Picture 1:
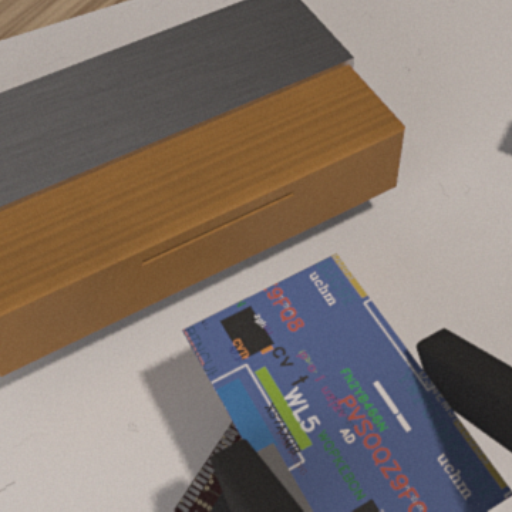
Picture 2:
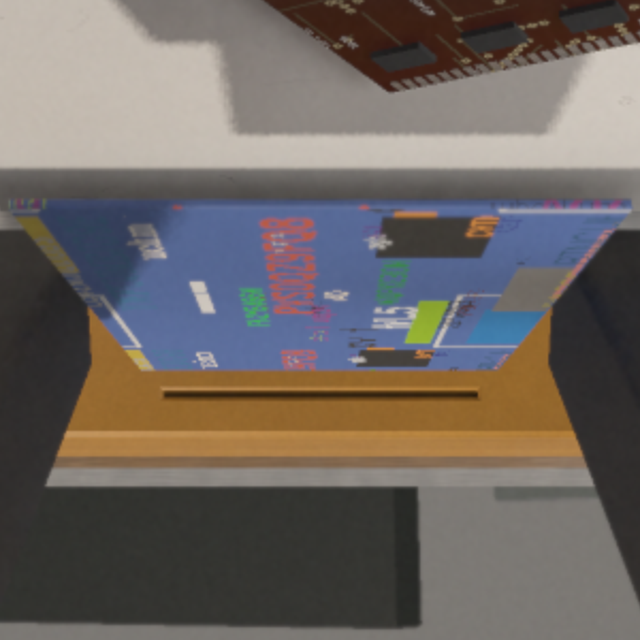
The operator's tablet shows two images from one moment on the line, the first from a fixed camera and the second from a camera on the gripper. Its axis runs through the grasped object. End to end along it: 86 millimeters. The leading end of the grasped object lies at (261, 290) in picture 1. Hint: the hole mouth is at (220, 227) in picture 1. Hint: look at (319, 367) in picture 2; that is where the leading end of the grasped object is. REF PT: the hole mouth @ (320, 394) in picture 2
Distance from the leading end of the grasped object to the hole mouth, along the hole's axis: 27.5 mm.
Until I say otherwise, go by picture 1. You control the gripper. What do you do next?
It's lined up and straight, so slide it straight in.
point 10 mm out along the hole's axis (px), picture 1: (234, 249)
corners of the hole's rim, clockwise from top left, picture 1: (146, 260), (289, 193), (289, 196), (146, 262)
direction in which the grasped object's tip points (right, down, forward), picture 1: [-0.49, -0.66, 0.57]
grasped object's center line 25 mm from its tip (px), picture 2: (319, 336)
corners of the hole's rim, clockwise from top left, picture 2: (168, 390), (471, 390), (471, 397), (168, 397)
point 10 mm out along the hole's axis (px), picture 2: (320, 385)
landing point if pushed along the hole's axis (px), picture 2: (319, 393)
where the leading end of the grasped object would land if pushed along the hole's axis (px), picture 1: (220, 227)
